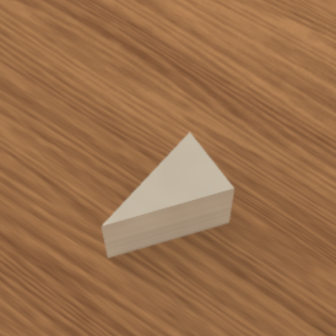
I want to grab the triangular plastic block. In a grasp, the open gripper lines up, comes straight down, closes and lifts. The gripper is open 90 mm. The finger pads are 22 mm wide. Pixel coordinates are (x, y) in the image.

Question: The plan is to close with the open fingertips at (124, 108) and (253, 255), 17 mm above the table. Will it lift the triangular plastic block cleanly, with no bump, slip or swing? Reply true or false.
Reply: true
